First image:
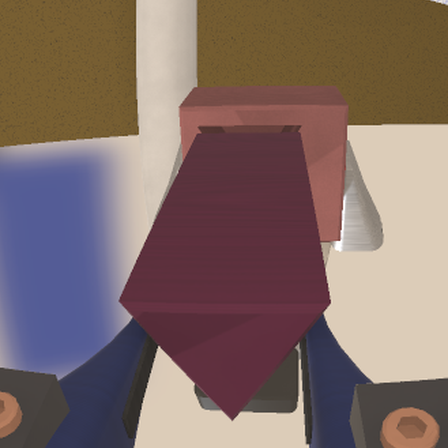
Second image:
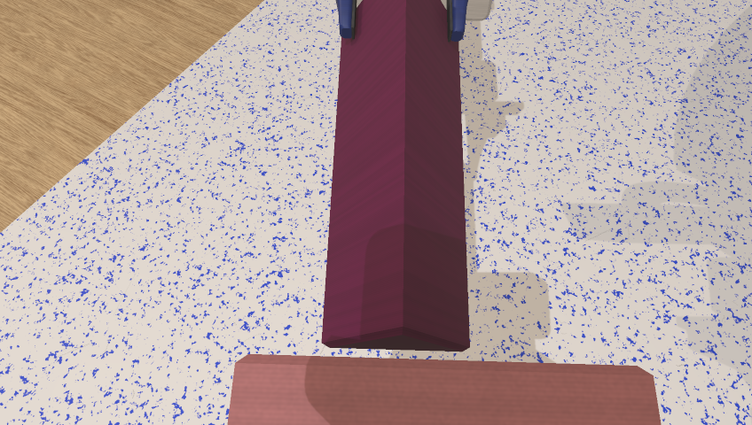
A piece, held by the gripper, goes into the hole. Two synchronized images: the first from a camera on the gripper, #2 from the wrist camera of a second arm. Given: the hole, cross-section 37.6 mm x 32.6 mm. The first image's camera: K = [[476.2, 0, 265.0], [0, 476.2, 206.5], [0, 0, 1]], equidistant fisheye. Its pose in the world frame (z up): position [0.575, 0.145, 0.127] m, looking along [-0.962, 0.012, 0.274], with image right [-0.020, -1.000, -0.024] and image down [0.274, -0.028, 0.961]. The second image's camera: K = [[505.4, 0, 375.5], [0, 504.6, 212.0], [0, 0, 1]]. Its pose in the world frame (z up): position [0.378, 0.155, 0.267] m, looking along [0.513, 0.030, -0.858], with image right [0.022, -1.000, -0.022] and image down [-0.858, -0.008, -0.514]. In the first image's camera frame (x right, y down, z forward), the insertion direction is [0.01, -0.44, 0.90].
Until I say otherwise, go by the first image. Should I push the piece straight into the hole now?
Yes. It's lined up and straight, so guide it straight in.
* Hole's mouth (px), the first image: (249, 154)
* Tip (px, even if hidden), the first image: (249, 159)
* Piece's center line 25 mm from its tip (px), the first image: (245, 187)
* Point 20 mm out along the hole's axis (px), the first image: (247, 174)
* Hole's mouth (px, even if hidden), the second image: (397, 373)
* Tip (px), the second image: (397, 345)
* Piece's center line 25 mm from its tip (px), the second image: (399, 237)
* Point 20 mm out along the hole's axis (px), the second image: (398, 282)
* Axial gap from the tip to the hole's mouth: 6 mm
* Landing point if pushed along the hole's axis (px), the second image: (397, 373)
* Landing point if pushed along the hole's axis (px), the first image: (249, 154)
